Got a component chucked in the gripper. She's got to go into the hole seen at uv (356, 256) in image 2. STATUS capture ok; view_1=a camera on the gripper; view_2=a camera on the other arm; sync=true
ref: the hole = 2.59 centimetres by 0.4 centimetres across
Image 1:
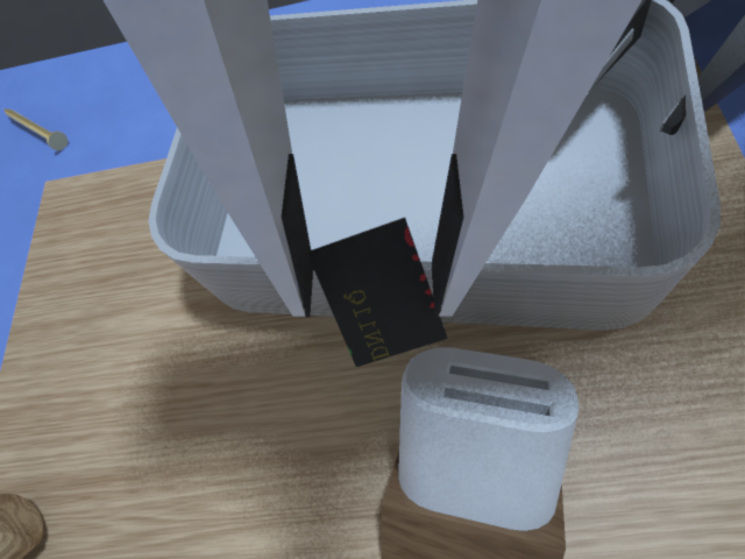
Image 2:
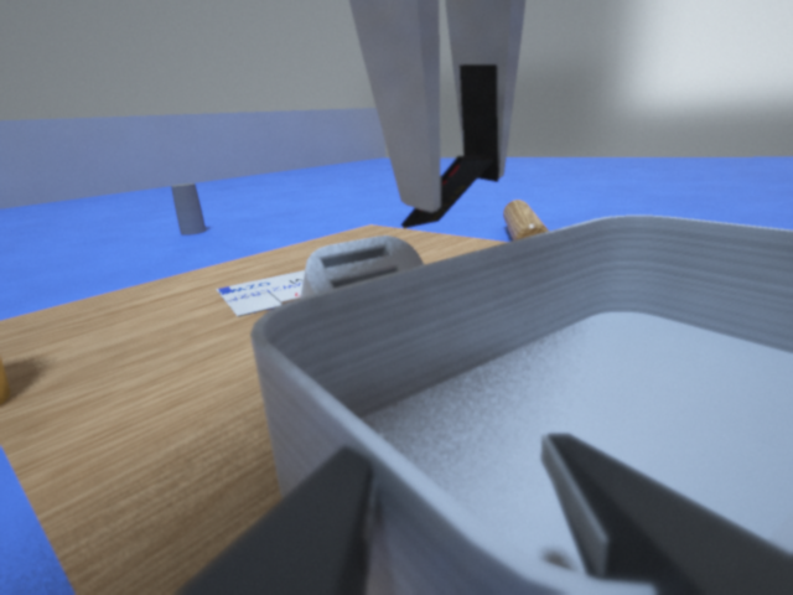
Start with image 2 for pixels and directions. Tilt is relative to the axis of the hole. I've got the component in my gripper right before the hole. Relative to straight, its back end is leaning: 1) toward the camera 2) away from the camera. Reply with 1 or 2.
2
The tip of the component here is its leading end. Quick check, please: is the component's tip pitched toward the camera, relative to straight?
Yes
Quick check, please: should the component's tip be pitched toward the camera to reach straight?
No
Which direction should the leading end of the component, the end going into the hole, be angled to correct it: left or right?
right
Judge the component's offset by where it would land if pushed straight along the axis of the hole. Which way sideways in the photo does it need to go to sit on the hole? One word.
left
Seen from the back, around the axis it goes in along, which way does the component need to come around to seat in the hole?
Clockwise
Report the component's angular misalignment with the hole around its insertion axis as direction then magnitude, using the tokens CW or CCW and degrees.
CCW 16
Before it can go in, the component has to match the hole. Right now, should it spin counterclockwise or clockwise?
clockwise
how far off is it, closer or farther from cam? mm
farther, 17 mm
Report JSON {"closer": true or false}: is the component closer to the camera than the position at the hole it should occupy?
{"closer": false}
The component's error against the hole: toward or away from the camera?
Away
